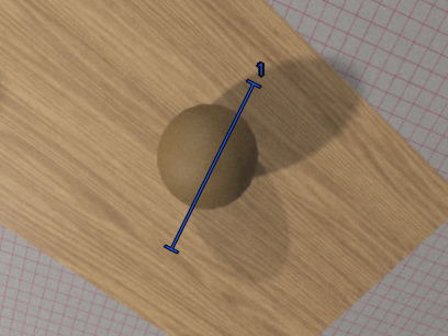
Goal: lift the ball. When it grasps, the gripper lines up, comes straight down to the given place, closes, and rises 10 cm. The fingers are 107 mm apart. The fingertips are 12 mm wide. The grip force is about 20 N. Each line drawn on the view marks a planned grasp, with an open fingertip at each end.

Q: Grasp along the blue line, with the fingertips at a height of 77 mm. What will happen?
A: The fingers miss it, and close on air.
